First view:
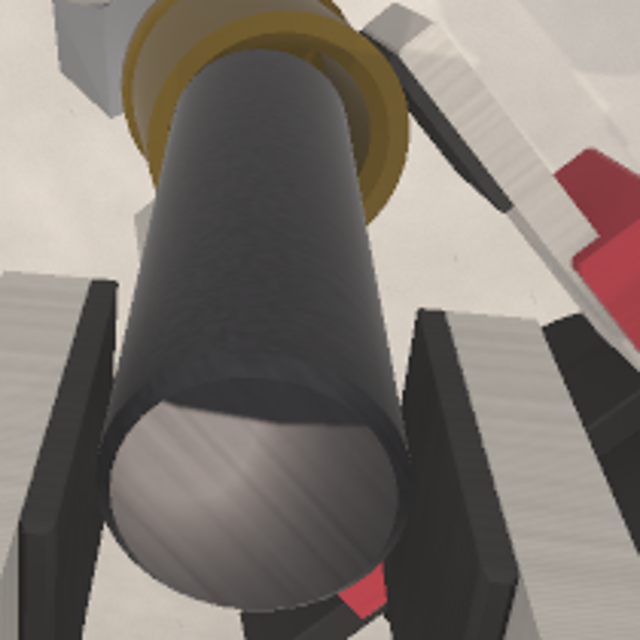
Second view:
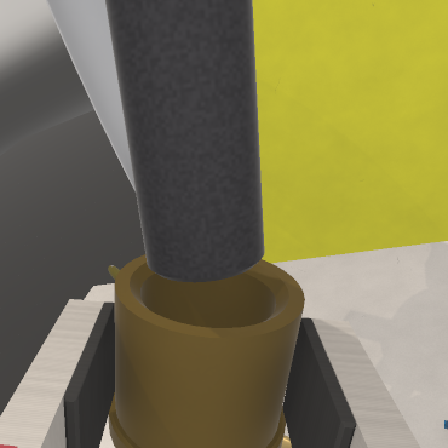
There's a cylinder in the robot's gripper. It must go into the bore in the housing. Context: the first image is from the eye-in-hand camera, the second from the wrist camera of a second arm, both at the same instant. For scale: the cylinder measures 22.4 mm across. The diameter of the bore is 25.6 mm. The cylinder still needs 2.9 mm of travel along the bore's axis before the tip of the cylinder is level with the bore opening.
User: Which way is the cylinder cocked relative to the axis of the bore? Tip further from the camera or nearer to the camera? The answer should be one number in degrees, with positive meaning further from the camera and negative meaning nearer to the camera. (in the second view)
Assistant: -3
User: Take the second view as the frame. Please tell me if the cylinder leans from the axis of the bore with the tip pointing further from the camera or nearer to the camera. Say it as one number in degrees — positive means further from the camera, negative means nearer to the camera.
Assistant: -3
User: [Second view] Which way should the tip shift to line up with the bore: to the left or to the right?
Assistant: right
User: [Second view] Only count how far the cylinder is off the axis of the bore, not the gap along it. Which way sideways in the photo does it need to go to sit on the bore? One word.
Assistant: right
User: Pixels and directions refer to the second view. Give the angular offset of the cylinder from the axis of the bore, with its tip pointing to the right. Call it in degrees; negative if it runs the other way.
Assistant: 11
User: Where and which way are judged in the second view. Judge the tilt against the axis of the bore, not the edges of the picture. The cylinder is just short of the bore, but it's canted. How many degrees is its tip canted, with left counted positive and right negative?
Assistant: -11°
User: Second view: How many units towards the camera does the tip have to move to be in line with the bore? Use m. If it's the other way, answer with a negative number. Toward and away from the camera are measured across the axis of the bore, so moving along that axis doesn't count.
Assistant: 0.0041
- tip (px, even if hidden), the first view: (259, 130)
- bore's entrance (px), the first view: (279, 143)
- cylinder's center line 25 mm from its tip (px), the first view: (257, 210)
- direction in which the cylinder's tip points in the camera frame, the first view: [0.09, -0.41, 0.91]
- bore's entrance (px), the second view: (208, 284)
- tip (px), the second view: (205, 260)
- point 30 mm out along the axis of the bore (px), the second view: (225, 115)
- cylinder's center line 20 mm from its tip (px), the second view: (194, 154)
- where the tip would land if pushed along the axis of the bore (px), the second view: (204, 274)
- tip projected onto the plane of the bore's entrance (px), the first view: (255, 124)
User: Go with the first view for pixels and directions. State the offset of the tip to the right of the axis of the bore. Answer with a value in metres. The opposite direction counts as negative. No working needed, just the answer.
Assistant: -0.0033
